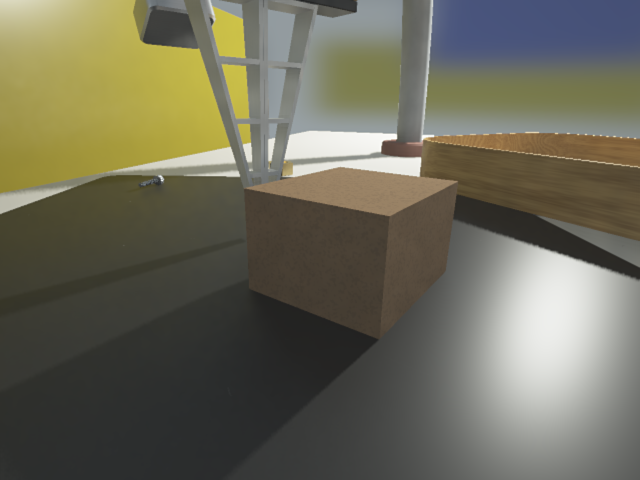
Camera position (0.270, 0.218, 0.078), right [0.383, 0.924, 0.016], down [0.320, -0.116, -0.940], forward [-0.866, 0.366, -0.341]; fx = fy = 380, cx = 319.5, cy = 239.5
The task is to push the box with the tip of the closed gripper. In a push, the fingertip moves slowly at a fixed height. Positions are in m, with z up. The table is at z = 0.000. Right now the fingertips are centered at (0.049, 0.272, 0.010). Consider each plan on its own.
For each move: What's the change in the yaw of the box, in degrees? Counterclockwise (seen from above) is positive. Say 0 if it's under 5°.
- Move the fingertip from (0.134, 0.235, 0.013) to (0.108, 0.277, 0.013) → -33
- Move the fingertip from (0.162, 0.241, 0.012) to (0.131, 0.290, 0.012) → 0
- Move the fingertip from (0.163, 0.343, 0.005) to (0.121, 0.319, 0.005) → 19
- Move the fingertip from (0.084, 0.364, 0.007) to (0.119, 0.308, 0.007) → 0
